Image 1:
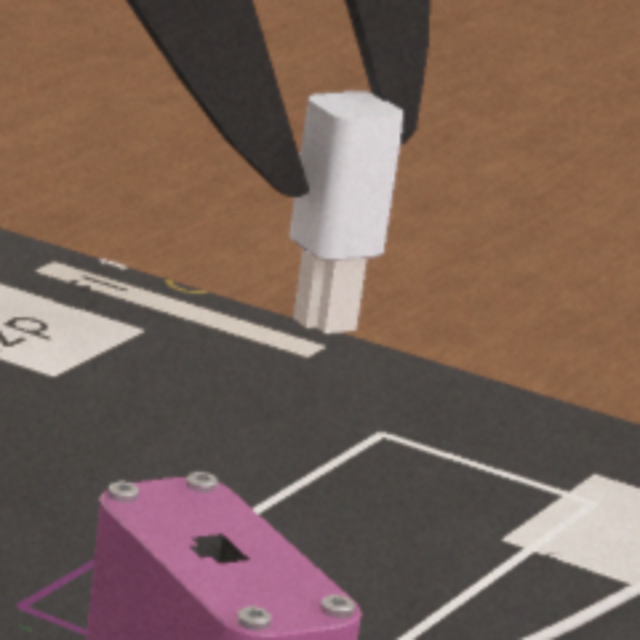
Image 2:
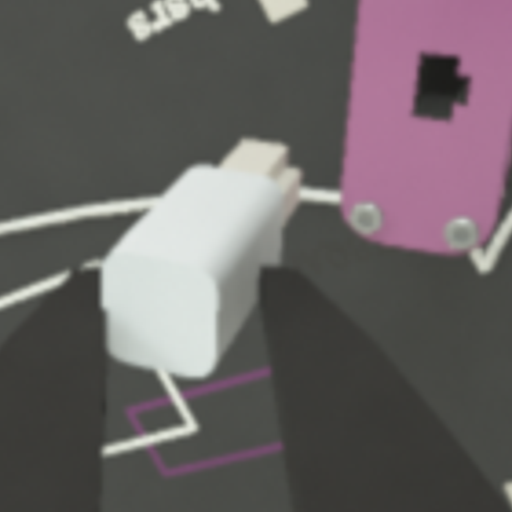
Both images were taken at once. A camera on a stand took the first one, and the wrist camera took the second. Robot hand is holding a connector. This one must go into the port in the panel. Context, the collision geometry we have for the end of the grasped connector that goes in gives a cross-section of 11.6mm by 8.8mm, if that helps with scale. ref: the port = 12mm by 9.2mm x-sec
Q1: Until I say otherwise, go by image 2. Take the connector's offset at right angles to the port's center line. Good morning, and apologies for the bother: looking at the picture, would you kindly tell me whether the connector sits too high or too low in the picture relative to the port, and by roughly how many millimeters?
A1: Too low, by 3.0 mm
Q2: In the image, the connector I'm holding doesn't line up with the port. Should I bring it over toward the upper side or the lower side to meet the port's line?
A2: upper
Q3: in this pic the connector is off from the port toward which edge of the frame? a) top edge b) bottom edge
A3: b
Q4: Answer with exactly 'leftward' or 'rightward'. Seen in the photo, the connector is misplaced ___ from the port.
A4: leftward
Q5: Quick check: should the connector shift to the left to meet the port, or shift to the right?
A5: It should shift to the right.
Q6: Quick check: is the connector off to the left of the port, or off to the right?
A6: It's off to the left.
